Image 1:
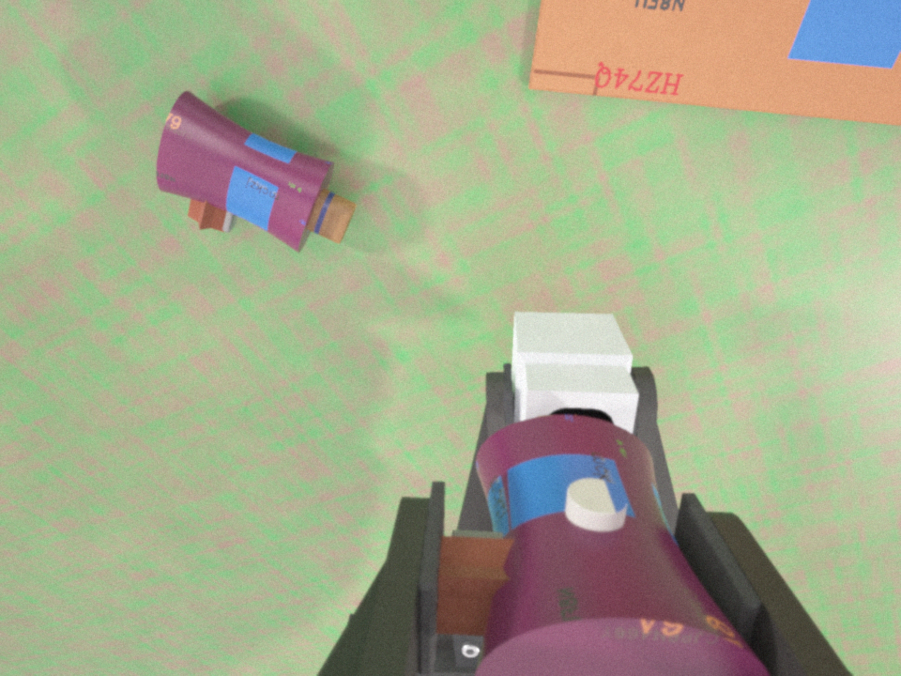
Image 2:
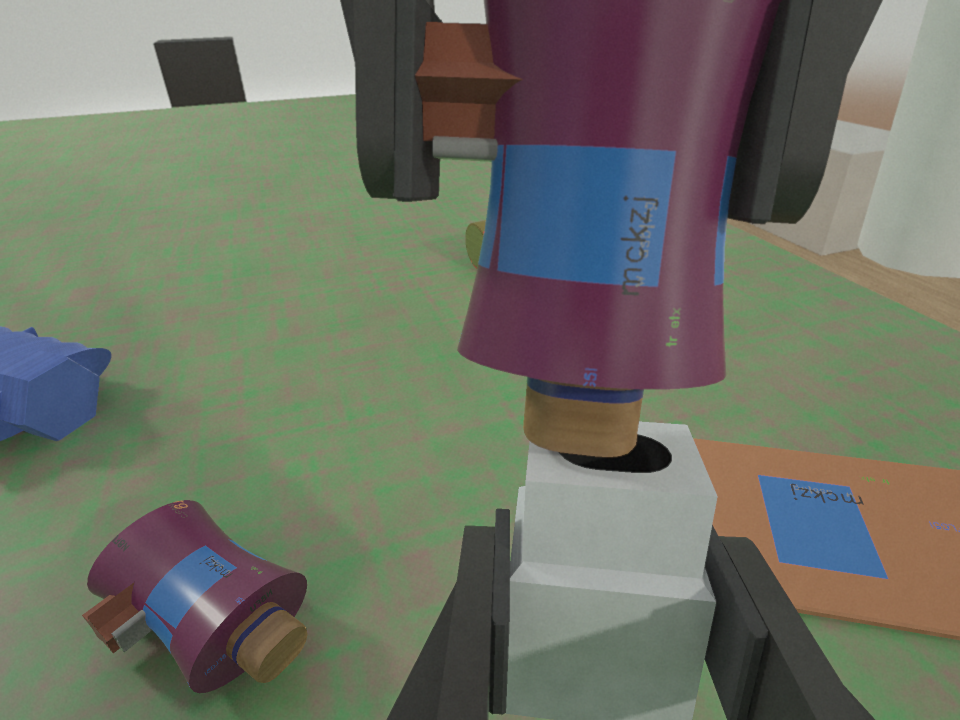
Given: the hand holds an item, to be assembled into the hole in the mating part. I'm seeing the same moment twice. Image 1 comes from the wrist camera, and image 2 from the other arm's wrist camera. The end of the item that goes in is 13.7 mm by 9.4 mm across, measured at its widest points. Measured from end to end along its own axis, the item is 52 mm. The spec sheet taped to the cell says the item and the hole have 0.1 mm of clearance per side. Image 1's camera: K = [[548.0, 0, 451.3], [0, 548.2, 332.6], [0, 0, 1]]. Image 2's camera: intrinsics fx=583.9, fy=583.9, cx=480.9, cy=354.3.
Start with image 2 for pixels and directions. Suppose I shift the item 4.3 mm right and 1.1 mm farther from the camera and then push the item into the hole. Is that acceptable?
Not yet. Tilt the item's back end 5 degrees closer to the camera, pivoting on its tip. Then make that move, and guide it straight in.
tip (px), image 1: [555, 435]
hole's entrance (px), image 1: [578, 428]
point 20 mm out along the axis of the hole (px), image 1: [594, 499]
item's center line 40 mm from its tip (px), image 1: [597, 599]
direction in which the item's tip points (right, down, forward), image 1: [0.05, -0.34, 0.94]
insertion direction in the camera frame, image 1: [0.08, -0.42, 0.90]
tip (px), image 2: [578, 438]
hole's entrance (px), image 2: [613, 450]
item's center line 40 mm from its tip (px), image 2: [618, 82]
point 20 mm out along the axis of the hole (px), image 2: [630, 293]
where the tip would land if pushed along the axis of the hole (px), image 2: [577, 450]
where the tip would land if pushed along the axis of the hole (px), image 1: [555, 430]
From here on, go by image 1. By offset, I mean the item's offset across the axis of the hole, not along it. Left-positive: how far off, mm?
4.5 mm
